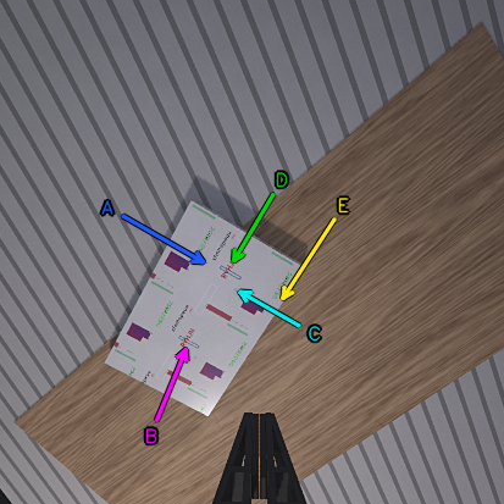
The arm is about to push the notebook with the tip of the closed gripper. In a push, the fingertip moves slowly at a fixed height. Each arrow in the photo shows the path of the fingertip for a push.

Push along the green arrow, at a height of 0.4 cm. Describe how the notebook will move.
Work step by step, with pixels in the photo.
The push goes from (273, 194) to (233, 260).
In the photo, it goes mostly down.
The center of mass is at (201, 314).
The push's line passes through the center of mass.
Pushing down, through the center of mass, slides it with almost no turn.
Answer: It slides along with almost no turn.
